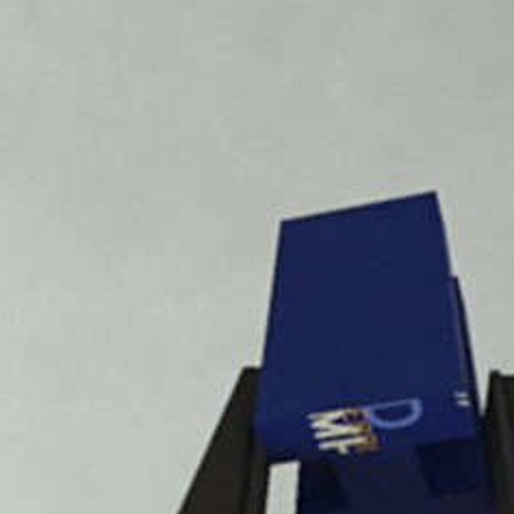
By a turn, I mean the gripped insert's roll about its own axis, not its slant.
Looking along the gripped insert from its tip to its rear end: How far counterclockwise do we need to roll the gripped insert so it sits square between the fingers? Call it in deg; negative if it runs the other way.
15.4
